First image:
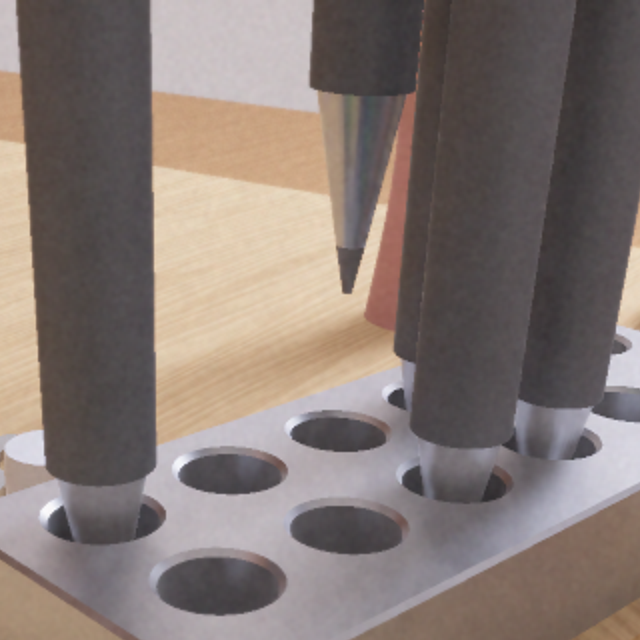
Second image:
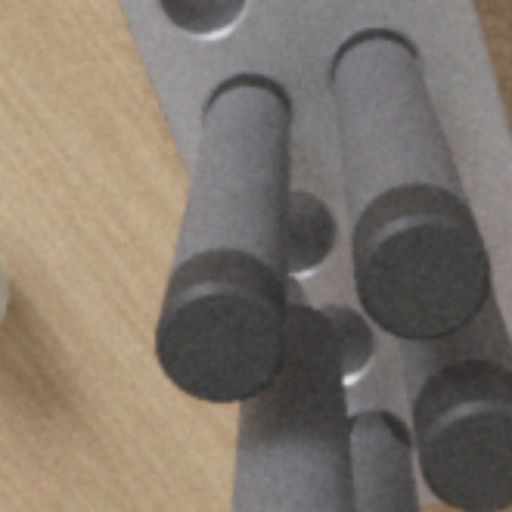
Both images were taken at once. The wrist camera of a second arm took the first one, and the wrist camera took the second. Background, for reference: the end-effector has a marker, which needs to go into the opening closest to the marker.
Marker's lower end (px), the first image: (347, 292)
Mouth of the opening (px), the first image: (338, 430)
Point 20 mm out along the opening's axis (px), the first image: (346, 310)
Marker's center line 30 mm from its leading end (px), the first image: (362, 84)
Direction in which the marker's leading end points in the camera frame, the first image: [-0.03, 0.86, 0.51]
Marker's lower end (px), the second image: (292, 279)
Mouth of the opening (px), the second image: (293, 235)
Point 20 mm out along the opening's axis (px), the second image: (293, 273)
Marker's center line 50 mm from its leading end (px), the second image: (292, 408)
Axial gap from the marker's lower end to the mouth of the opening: 22.7 mm
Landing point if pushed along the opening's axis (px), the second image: (292, 235)
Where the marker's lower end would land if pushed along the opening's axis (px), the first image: (337, 430)
